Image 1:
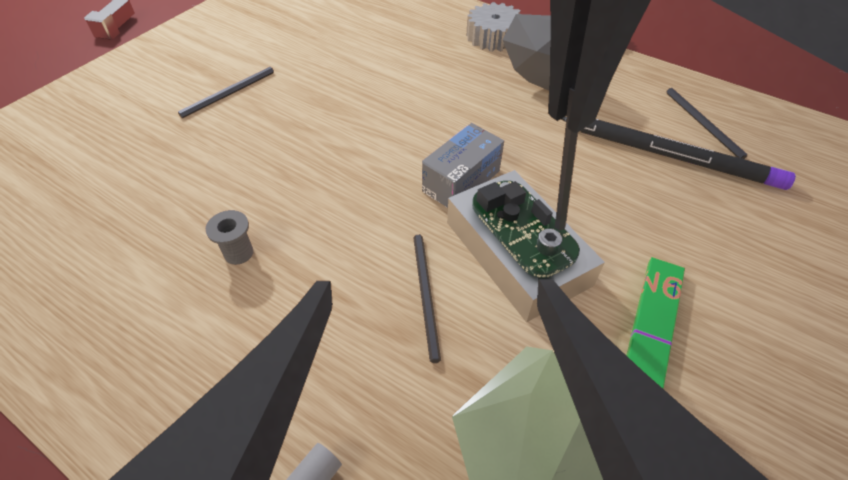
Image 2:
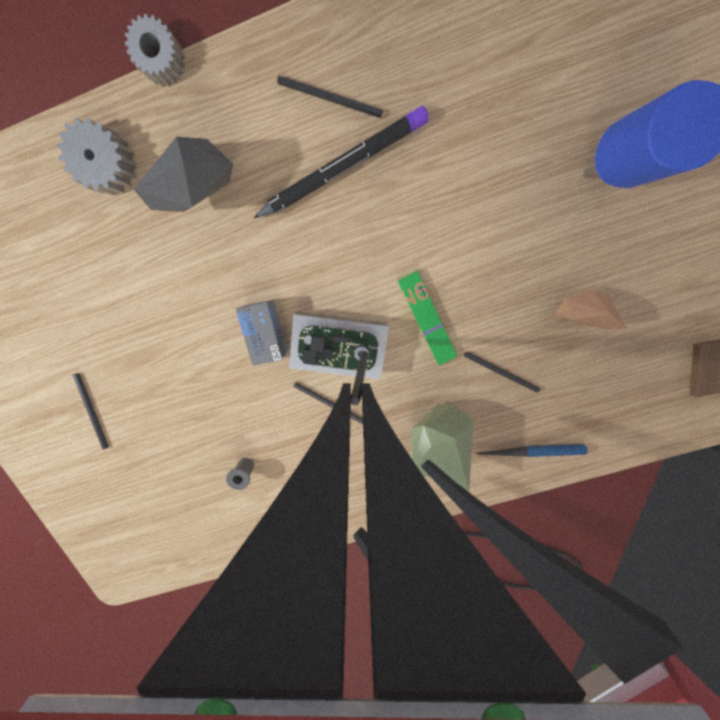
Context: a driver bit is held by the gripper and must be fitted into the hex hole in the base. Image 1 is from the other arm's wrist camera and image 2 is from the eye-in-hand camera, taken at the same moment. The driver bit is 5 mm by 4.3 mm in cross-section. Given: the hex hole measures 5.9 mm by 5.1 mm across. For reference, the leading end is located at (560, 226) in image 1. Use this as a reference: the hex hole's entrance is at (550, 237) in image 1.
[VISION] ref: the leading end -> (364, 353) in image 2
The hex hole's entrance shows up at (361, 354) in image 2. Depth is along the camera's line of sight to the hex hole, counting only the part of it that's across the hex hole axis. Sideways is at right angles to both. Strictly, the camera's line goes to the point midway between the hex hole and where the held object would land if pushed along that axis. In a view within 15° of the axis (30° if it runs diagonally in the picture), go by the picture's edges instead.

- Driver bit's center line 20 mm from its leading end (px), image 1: (564, 193)
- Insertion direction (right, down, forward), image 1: [-0.01, 0.63, 0.78]
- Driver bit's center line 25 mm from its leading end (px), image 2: (361, 367)
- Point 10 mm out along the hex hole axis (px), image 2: (361, 357)
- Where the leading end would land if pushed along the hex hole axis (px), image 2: (364, 351)
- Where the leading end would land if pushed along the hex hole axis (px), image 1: (556, 237)
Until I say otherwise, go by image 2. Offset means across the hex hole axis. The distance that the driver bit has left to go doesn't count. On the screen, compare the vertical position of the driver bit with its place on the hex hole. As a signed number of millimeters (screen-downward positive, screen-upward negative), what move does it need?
+2.0 mm
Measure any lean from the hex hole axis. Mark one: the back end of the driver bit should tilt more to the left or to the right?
right
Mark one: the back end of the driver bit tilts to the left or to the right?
left
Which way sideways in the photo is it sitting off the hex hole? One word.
right
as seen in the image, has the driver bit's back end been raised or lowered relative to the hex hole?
it's been lowered.
